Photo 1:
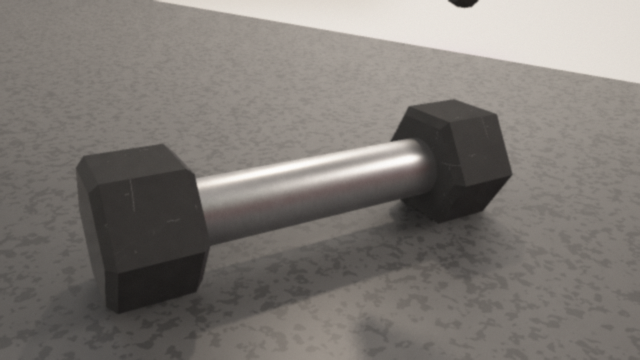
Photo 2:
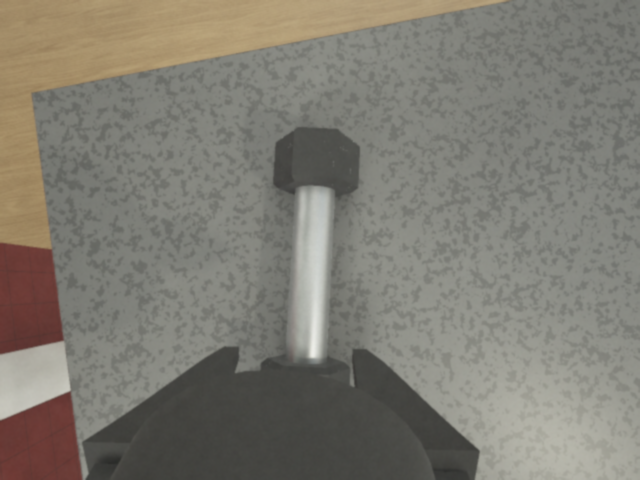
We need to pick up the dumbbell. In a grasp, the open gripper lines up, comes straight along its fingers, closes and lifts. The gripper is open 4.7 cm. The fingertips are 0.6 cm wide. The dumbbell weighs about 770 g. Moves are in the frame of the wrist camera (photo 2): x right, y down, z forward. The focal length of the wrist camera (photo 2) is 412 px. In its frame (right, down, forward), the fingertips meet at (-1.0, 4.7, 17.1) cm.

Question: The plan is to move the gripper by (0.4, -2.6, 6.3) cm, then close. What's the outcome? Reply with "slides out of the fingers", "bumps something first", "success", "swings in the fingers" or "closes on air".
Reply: slides out of the fingers

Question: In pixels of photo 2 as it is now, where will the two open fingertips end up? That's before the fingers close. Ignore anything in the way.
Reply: (267, 276) and (350, 277)
